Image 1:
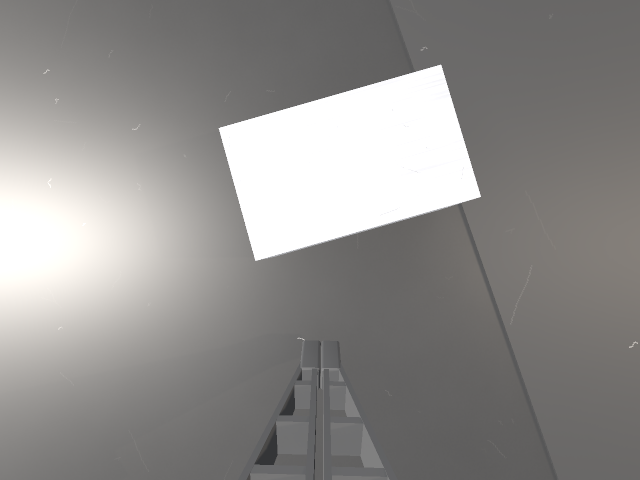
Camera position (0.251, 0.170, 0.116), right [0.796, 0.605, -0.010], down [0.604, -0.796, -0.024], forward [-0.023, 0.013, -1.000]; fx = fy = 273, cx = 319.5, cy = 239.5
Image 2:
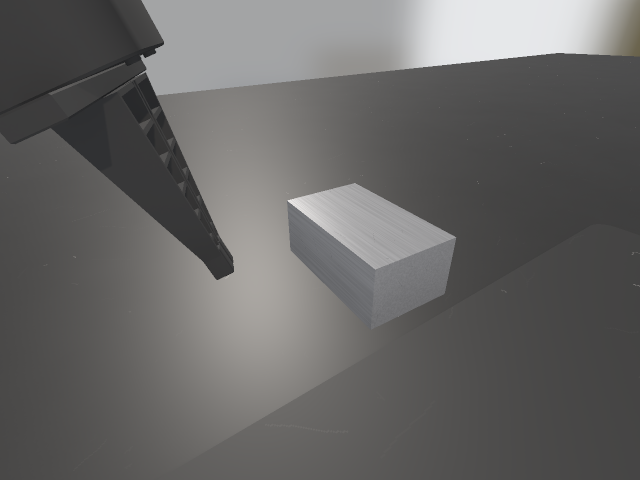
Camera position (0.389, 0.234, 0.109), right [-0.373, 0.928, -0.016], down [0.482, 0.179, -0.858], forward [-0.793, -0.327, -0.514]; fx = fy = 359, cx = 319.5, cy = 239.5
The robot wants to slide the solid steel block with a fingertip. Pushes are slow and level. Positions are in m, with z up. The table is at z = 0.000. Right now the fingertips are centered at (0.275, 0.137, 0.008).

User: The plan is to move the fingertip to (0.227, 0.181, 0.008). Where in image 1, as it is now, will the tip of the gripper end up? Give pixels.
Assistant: (291, 186)

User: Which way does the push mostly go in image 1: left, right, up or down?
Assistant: up

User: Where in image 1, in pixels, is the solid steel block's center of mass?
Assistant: (344, 175)

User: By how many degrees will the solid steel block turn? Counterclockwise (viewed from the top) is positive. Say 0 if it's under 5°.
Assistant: -32

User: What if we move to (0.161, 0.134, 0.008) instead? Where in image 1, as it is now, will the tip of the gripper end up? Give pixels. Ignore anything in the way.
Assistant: (88, 181)

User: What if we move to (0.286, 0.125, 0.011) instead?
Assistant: (324, 397)
